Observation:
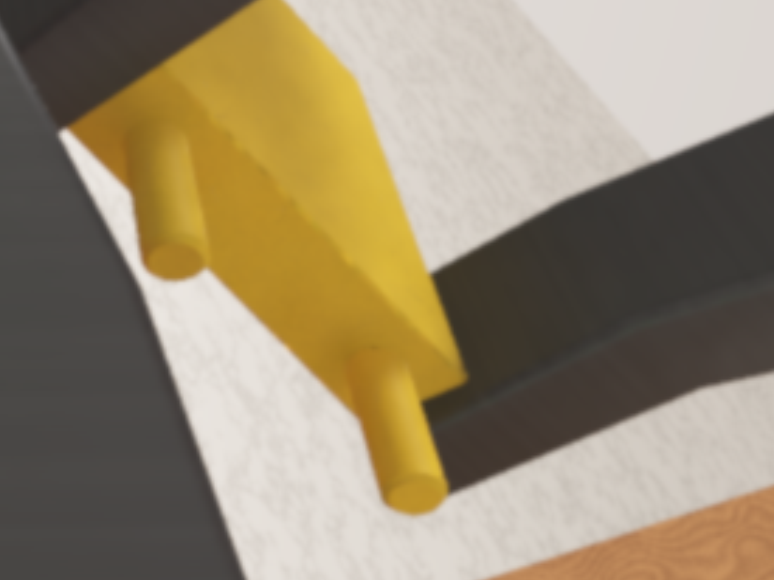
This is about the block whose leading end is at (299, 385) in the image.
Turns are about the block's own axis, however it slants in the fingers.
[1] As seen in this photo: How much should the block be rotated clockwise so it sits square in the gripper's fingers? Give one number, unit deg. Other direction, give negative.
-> -2.5
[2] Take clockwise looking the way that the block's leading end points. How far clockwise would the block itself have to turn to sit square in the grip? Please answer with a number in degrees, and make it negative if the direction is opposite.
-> 2.5
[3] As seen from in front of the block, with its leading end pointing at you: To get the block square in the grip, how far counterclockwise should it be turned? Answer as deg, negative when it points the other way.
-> 2.5
